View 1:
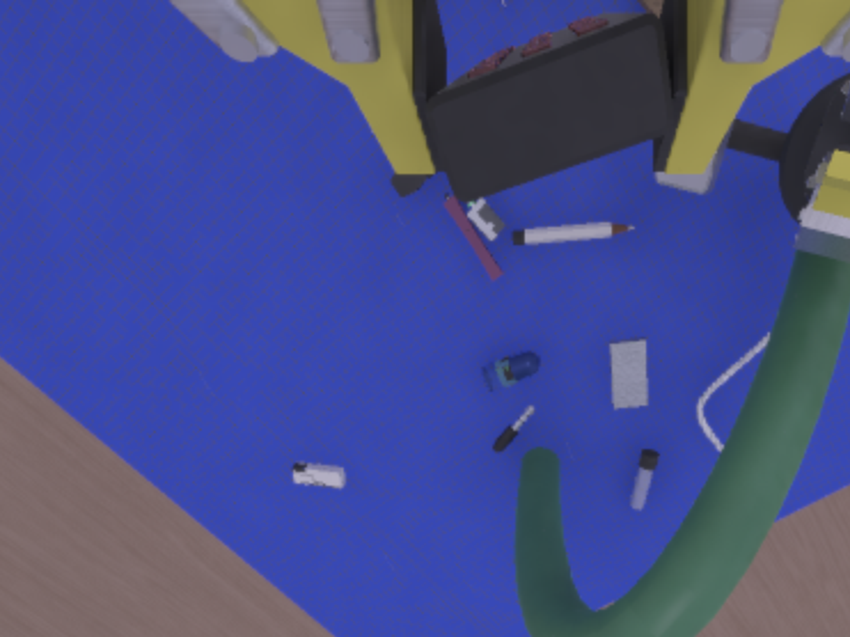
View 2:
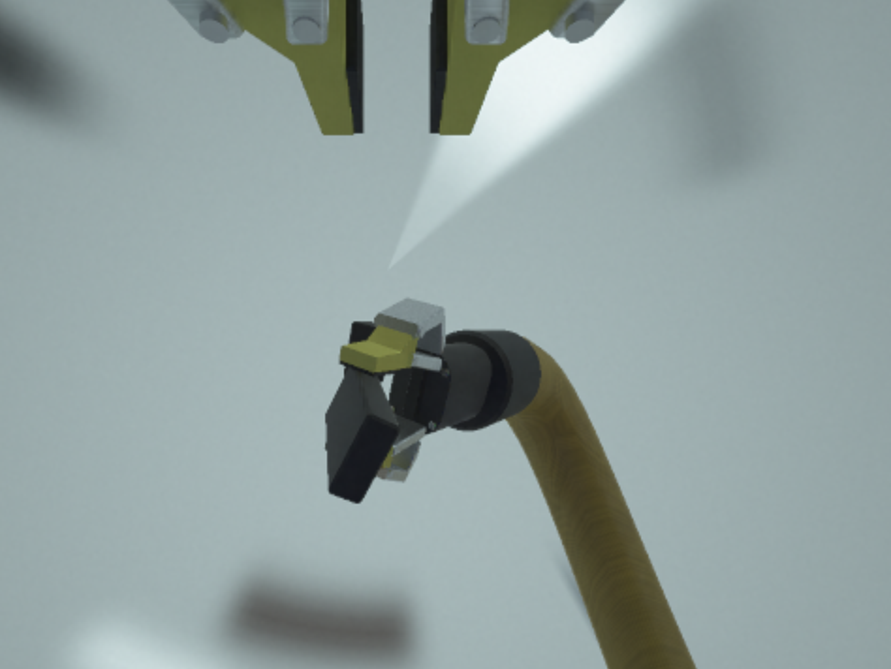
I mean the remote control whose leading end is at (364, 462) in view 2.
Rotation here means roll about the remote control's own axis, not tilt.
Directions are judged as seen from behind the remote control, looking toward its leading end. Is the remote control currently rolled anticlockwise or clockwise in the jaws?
Anticlockwise
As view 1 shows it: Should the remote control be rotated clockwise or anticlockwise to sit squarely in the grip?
Clockwise
